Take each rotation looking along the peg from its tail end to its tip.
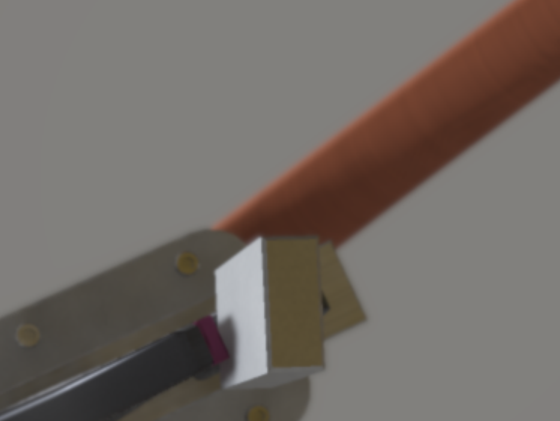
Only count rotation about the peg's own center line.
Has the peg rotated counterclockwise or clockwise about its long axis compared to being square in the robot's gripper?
counterclockwise
